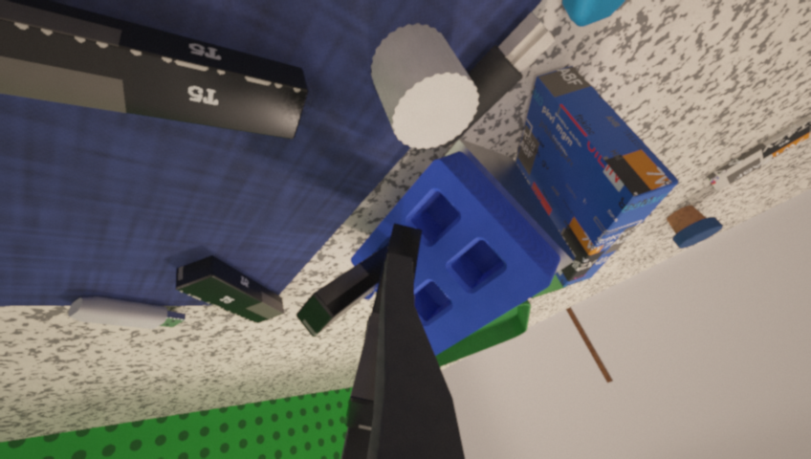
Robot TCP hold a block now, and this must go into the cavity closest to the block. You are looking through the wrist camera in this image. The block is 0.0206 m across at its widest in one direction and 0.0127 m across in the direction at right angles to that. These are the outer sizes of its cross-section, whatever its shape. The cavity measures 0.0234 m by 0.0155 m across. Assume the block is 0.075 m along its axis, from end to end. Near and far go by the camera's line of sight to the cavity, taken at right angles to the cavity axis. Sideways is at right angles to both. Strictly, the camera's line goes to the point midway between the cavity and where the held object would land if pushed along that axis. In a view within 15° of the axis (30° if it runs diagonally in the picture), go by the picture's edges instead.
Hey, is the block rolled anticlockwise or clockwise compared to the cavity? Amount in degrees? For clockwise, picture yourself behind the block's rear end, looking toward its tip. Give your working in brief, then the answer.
Across its tip, its midline runs from [391, 239] to [416, 244]
Matched to the cavity, that would run from [393, 235] to [414, 247]
So it's rolled about 22° anticlockwise
Answer: anticlockwise, 22 deg

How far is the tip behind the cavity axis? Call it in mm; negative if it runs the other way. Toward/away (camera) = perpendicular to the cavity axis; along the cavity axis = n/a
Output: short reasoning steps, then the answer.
Tip at [403, 241], cavity at [431, 218]
Gap along the axis ≈ 15.4 mm
Pushed straight in, it lands at [420, 230]
Its miss has a component of 15.7 px away from the viewer
Scale that way ≈ 1.73 px/mm
Offset = 15.7 / 1.73 = 9.1 mm
Answer: 9.1

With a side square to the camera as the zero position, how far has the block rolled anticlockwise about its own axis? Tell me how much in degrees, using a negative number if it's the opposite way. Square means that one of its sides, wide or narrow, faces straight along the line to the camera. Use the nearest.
-2

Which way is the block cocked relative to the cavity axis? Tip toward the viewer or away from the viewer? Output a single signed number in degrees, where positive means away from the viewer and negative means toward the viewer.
5

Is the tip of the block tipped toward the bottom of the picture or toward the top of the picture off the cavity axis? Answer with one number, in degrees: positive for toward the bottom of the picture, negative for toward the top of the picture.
-29

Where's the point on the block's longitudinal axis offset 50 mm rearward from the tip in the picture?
[383, 342]

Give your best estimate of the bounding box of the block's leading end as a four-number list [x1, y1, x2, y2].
[388, 223, 420, 259]

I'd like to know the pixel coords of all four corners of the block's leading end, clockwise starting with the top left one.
[395, 223], [420, 229], [411, 259], [388, 253]

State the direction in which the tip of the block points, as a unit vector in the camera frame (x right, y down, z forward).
[0.12, -0.65, 0.75]

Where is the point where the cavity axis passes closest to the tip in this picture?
[415, 229]

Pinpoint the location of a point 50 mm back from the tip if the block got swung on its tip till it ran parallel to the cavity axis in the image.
[324, 296]
